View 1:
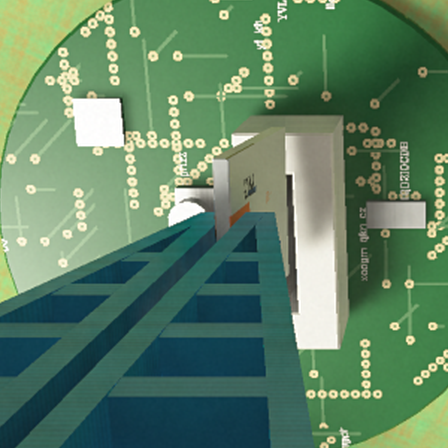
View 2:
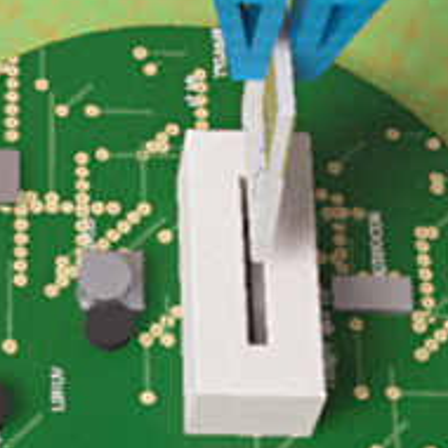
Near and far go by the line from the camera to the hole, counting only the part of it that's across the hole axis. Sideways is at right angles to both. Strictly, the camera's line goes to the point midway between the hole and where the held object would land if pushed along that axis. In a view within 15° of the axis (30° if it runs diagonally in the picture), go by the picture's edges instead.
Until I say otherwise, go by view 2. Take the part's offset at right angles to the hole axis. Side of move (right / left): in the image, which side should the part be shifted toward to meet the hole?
Right

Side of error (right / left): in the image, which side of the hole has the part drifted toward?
Left

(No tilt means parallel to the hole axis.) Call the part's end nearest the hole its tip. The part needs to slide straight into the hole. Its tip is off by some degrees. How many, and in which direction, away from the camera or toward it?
5 degrees, toward the camera.

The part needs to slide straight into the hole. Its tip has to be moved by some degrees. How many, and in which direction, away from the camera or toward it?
5 degrees, away from the camera.

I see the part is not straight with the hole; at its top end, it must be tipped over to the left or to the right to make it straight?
It must be tipped to the right.

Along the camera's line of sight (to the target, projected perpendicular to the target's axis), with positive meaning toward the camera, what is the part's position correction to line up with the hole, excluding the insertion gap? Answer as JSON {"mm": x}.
{"mm": 8.5}

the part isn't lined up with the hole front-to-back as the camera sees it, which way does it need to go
forward, toward the camera
